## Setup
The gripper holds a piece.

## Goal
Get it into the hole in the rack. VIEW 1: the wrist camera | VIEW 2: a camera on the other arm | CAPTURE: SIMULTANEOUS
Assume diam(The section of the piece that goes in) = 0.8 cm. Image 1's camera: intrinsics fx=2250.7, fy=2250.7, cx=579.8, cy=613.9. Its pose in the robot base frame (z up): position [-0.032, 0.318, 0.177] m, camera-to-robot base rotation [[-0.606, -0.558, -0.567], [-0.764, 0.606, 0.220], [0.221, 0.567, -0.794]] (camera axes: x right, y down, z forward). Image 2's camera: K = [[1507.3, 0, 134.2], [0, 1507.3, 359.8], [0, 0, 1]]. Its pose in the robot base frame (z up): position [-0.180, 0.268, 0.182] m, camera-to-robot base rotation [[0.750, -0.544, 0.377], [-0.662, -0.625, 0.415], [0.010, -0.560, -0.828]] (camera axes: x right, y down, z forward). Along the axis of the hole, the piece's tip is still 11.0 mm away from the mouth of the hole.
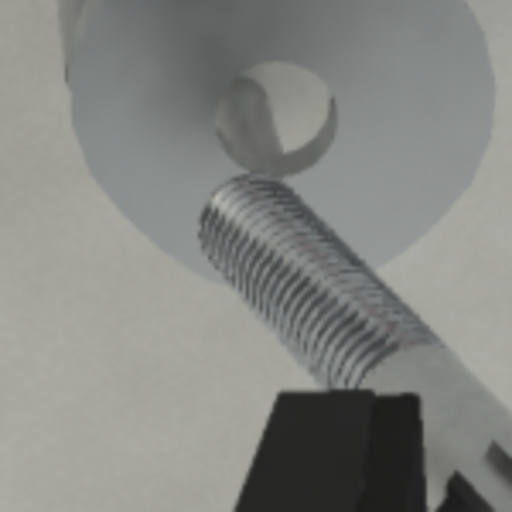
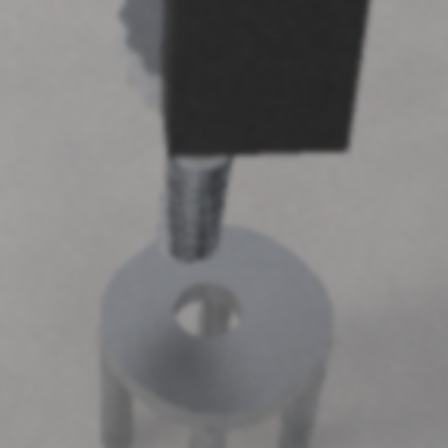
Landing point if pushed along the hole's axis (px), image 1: (232, 160)
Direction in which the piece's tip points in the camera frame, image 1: [-0.47, -0.52, 0.72]
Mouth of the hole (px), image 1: (276, 120)
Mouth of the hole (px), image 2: (207, 309)
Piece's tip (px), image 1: (247, 223)
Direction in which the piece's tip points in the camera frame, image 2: [-0.02, 0.32, 0.95]
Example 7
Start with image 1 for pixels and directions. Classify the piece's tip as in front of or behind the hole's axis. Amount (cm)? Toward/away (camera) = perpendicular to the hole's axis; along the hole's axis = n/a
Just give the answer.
0.22 cm behind
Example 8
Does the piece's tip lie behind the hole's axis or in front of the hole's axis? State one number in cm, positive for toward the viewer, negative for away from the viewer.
-0.22
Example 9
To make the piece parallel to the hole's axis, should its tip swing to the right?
Yes
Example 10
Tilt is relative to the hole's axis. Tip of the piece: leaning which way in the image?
Left
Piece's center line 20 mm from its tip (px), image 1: (360, 344)
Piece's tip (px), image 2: (188, 238)
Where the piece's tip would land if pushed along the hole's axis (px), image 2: (185, 289)
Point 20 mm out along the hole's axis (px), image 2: (216, 214)
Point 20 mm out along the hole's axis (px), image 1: (310, 237)
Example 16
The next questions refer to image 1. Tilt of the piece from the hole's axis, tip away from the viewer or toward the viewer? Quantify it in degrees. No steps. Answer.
3 degrees toward
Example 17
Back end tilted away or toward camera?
away
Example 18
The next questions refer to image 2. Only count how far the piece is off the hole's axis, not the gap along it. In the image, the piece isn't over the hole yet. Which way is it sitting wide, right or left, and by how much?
Left, 3.3 mm
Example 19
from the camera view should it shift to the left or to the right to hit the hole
to the right
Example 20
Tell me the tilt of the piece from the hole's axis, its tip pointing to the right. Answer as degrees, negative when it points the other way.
-2
